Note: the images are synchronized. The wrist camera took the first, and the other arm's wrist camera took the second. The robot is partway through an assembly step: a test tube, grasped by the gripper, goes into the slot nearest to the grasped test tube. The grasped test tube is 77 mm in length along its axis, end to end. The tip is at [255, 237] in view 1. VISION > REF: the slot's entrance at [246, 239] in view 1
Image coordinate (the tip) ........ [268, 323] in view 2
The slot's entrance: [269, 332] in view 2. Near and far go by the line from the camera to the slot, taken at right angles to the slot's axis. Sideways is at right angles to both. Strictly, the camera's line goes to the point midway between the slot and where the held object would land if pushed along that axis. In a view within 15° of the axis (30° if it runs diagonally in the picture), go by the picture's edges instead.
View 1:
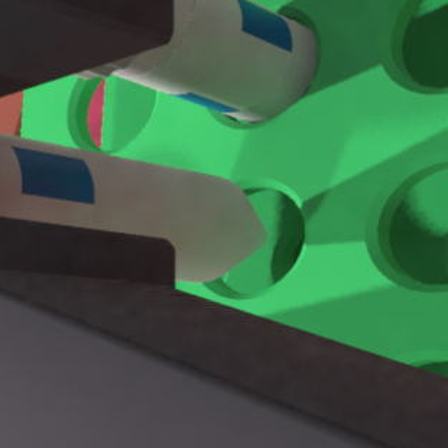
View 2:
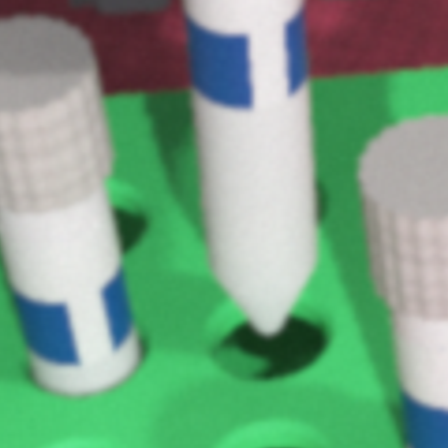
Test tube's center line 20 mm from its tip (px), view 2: [258, 195]
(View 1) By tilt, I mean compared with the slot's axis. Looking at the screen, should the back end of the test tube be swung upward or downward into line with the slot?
upward
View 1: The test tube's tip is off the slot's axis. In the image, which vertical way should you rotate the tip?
Down
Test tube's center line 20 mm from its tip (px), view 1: [153, 222]
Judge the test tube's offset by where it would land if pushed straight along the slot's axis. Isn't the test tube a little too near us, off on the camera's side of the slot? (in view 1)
Yes
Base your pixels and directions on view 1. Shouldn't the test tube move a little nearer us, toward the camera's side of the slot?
No
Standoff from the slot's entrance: 0.2 mm
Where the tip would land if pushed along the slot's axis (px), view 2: [268, 325]
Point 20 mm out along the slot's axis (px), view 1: [144, 213]
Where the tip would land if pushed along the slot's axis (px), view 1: [256, 237]
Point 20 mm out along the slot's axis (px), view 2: [248, 206]
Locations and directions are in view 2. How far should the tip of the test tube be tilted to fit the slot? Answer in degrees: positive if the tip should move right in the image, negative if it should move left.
+3°
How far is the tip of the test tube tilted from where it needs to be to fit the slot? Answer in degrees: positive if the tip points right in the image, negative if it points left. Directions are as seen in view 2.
-3°
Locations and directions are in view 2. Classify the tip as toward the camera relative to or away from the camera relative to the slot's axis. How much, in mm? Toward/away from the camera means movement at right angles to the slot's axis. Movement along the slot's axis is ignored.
Away, 1.2 mm
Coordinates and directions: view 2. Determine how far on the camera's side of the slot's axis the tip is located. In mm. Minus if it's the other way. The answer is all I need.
-1.2
